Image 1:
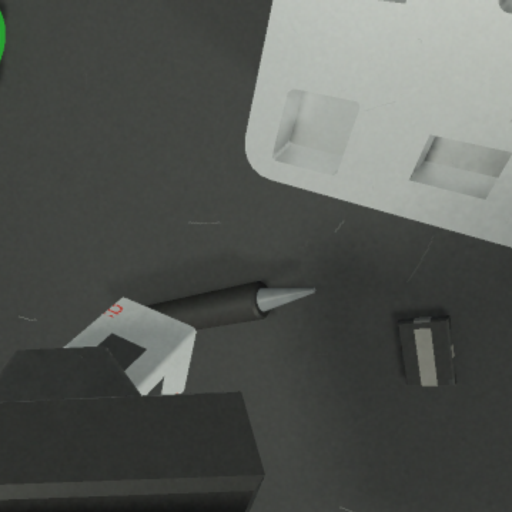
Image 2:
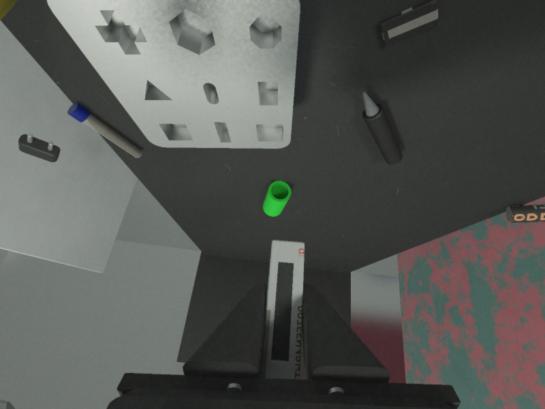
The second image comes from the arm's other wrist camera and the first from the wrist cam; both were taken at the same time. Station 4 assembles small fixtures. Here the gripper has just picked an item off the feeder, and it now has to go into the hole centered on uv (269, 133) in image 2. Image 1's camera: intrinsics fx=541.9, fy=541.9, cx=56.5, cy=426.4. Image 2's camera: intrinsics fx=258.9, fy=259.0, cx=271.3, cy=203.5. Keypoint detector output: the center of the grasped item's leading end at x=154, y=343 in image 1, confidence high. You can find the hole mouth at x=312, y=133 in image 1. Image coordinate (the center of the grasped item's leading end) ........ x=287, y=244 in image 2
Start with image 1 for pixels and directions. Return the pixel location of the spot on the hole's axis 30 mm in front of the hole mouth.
x=261, y=182

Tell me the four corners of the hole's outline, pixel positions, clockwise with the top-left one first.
x=288, y=87, x=361, y=102, x=335, y=176, x=271, y=159

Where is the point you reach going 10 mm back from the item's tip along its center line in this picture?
x=128, y=369

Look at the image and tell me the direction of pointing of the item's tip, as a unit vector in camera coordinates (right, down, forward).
[0.63, -0.60, 0.50]

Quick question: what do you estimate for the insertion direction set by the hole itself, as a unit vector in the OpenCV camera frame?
[0.62, -0.64, 0.45]

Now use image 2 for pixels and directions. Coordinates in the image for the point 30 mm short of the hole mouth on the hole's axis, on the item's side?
x=268, y=170

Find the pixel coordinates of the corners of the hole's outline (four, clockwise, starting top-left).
x=255, y=124, x=283, y=124, x=282, y=141, x=257, y=141

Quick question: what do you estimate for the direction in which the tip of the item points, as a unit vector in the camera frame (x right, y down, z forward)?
[0.08, -0.92, 0.38]

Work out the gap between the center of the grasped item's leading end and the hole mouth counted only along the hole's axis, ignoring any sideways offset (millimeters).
79.7

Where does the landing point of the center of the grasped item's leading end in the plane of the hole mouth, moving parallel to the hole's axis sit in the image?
x=288, y=130

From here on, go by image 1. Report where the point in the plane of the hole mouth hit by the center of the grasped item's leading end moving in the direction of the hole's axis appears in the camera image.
x=308, y=182

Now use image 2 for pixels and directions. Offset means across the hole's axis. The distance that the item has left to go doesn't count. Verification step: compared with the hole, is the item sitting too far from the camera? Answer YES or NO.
NO

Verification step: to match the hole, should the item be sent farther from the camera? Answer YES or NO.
YES

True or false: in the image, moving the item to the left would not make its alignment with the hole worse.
True

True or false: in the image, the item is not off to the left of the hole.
True

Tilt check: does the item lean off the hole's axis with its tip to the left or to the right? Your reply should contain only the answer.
right

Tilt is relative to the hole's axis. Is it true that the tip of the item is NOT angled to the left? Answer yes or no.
yes
